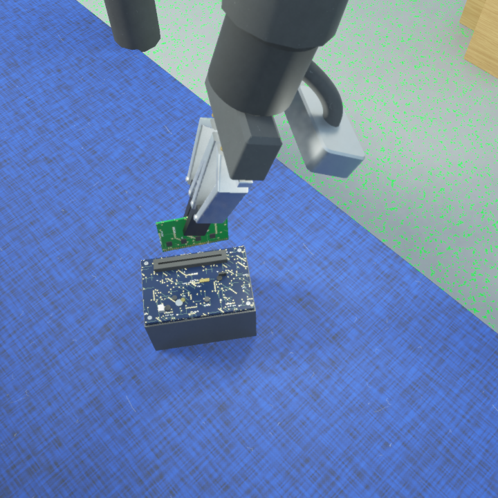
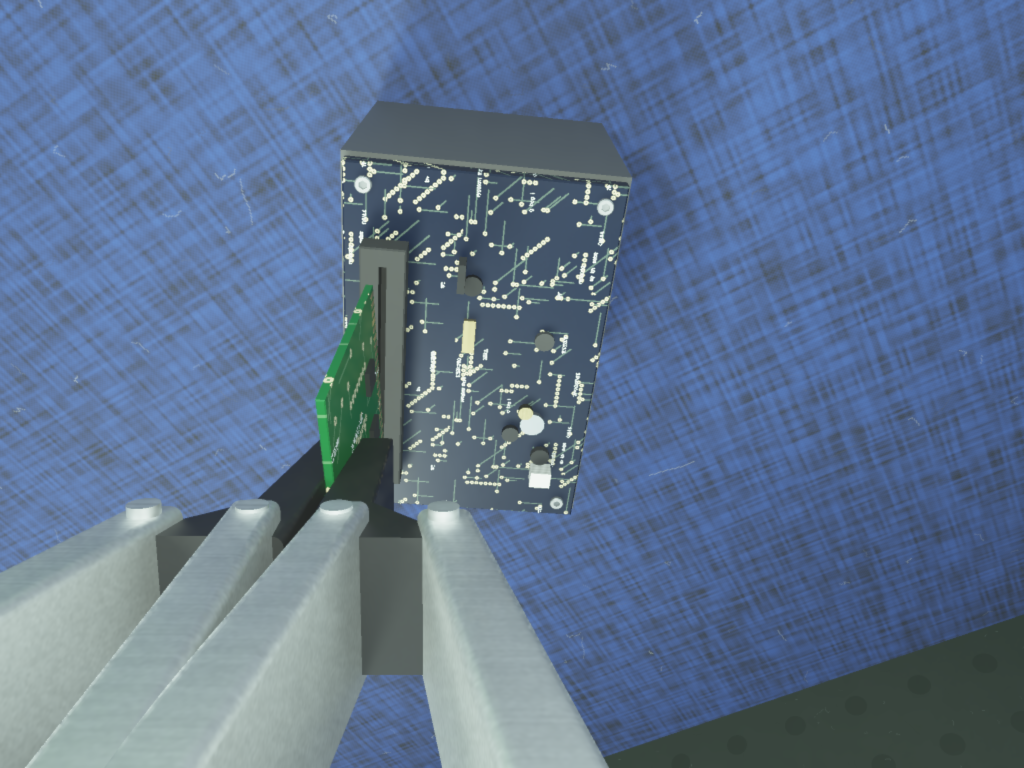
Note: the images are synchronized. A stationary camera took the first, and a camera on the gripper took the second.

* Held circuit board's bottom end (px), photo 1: (195, 245)
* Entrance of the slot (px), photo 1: (190, 259)
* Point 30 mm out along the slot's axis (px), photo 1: (186, 244)
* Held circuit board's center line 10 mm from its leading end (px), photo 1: (195, 239)
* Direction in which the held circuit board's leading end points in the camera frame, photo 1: [0.00, 0.52, 0.85]
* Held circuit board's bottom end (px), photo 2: (378, 413)
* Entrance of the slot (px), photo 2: (381, 376)
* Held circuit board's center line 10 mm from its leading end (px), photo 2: (372, 435)
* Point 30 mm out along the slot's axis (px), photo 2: (364, 437)
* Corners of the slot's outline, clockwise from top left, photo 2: (378, 269), (386, 270), (383, 468), (376, 468)
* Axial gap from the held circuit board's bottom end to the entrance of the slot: 32.0 mm
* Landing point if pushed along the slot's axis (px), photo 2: (394, 350)
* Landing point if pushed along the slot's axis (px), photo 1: (198, 261)
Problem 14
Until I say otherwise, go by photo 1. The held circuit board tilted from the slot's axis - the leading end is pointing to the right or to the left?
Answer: Left
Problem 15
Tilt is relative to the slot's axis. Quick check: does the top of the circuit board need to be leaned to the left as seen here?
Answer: Yes.
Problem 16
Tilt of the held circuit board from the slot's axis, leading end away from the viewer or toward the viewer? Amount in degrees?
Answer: 0°
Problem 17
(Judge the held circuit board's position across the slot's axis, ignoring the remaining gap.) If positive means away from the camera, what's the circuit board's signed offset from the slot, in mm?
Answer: -4.4 mm
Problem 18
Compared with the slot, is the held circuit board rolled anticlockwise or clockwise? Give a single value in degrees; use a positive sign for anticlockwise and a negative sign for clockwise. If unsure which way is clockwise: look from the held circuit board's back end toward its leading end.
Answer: 4
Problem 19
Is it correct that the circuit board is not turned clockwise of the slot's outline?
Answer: Yes
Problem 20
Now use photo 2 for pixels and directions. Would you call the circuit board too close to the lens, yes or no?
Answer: Yes
